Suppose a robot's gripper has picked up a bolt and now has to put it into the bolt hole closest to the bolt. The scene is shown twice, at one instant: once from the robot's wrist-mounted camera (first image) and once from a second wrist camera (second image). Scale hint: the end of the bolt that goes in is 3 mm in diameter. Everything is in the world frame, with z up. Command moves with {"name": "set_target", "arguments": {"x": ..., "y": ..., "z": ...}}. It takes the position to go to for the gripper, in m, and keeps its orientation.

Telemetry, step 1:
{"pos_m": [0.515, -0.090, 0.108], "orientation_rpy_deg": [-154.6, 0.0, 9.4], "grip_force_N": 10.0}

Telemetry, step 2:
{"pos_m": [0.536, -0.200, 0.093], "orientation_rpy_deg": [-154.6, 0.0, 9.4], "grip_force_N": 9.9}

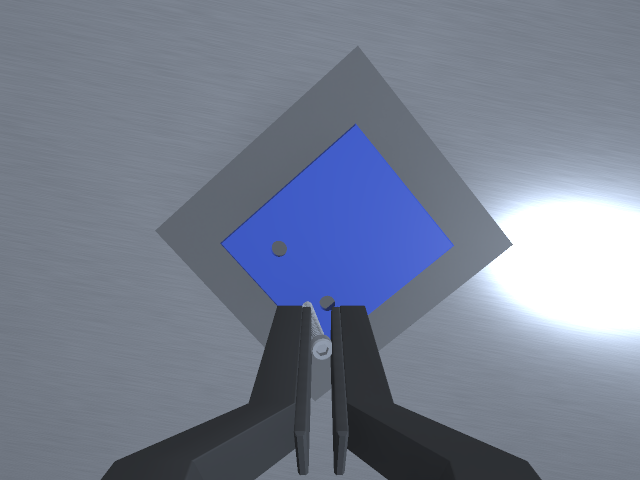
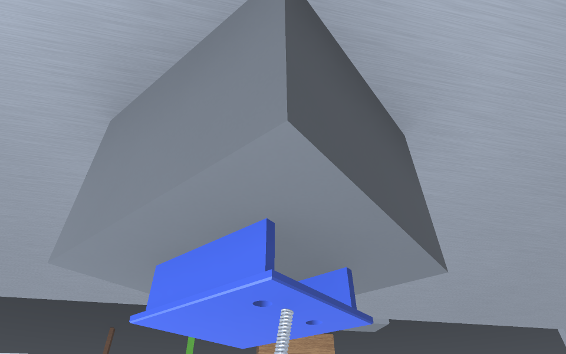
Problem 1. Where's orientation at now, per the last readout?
[-154.6, 0.0, 9.4]

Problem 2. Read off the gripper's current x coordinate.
0.536

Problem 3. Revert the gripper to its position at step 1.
{"name": "set_target", "arguments": {"x": 0.515, "y": -0.090, "z": 0.108}}
